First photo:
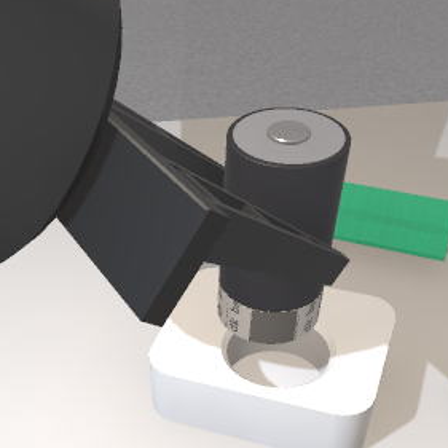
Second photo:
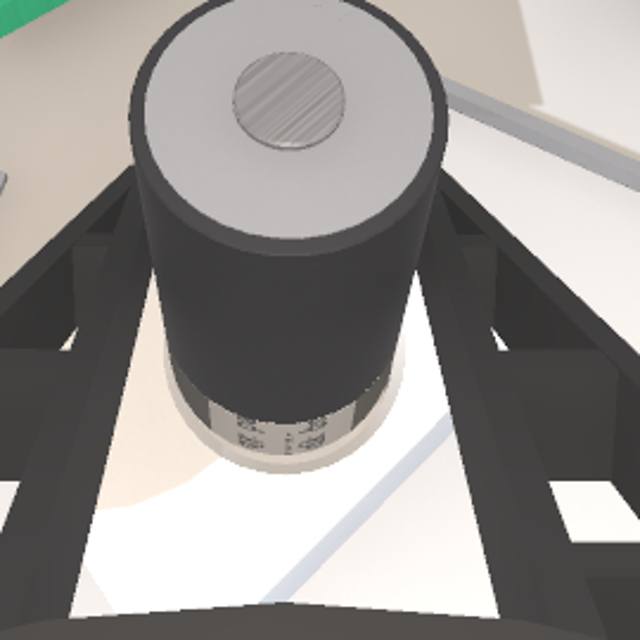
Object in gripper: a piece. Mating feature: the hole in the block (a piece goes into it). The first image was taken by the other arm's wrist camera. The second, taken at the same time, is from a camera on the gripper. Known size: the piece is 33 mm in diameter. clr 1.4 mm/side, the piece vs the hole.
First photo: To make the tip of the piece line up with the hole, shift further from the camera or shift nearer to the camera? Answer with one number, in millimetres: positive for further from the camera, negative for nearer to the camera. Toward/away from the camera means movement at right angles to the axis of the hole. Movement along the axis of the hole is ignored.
3

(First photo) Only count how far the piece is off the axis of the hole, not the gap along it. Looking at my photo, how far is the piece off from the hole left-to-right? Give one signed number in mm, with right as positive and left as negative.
-5 mm

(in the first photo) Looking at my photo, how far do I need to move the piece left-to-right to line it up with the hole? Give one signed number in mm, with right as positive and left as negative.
+5 mm

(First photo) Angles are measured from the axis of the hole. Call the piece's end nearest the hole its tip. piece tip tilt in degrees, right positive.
-2
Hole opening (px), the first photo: (278, 347)
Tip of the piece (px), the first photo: (267, 310)
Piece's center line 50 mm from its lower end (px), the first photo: (284, 172)
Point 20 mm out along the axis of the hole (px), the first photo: (282, 302)
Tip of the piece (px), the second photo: (281, 334)
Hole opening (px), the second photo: (284, 341)
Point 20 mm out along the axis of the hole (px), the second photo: (284, 293)
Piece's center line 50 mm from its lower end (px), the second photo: (287, 158)
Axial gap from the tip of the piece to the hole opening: 19 mm
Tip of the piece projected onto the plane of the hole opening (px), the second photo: (282, 377)
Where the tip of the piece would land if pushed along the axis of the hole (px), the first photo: (264, 352)

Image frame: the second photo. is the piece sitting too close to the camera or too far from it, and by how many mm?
too close to the camera, 6 mm

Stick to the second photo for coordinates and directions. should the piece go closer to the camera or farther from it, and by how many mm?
farther from the camera, 6 mm
